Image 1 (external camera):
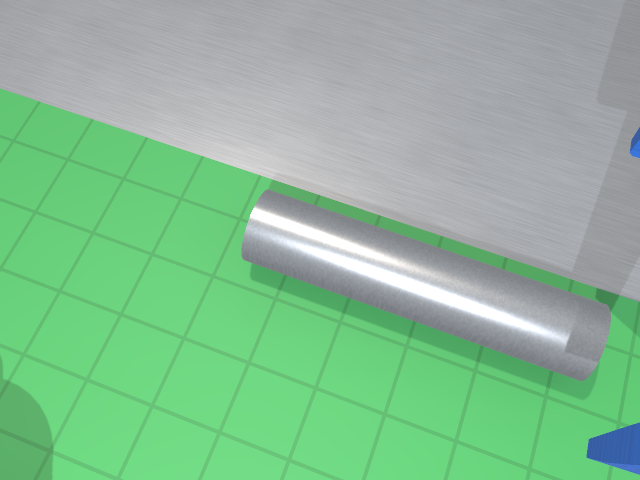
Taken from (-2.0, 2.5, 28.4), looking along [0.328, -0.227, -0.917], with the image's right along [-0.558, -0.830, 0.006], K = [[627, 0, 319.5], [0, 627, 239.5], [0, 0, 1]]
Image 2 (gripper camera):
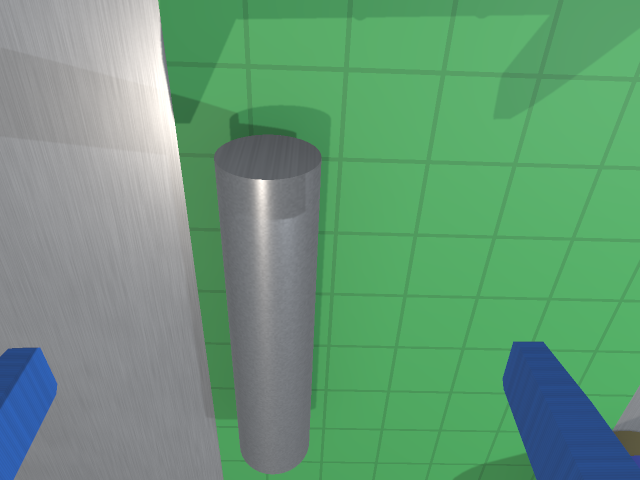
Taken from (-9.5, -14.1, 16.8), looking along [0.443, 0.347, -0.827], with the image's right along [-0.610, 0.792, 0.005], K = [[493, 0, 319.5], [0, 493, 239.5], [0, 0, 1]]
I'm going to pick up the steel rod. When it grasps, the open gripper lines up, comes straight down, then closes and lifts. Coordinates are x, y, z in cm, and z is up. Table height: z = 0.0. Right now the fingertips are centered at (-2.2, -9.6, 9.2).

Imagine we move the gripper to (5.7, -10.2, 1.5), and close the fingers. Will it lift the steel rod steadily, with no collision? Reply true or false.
false

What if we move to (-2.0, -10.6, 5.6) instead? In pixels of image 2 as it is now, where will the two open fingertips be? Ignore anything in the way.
(69, 254) and (436, 249)
